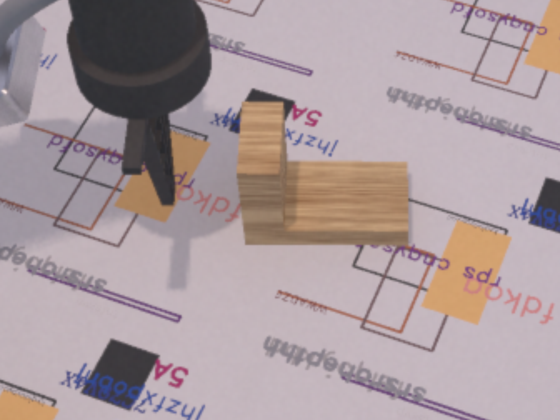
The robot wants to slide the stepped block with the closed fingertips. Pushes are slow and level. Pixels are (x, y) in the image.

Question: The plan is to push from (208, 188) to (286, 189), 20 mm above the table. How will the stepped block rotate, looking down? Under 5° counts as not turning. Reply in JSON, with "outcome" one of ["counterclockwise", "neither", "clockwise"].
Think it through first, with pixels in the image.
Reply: In the image, it goes mostly right.
The center of mass is at (297, 185).
The push's line passes through the center of mass.
Pushing right, through the center of mass, slides it with almost no turn.
Answer: {"outcome": "neither"}
